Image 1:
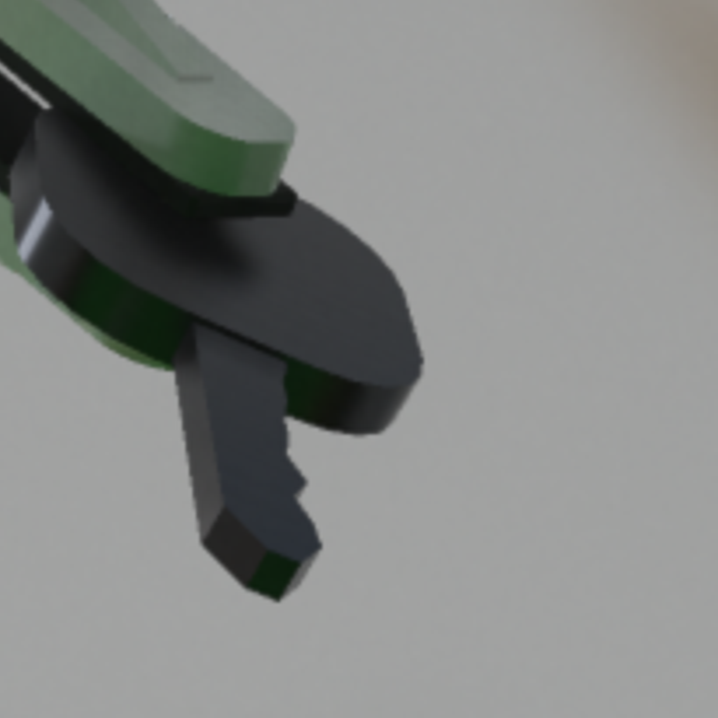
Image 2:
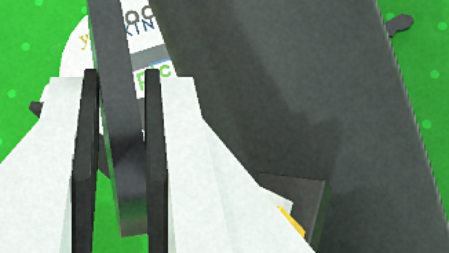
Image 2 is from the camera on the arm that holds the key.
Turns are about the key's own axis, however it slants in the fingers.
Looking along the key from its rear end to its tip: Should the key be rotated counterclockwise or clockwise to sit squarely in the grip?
clockwise
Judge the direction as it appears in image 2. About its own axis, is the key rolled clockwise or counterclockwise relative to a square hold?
counterclockwise
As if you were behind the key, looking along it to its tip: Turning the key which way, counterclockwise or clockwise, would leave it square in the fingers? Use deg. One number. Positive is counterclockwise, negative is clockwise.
-9.0
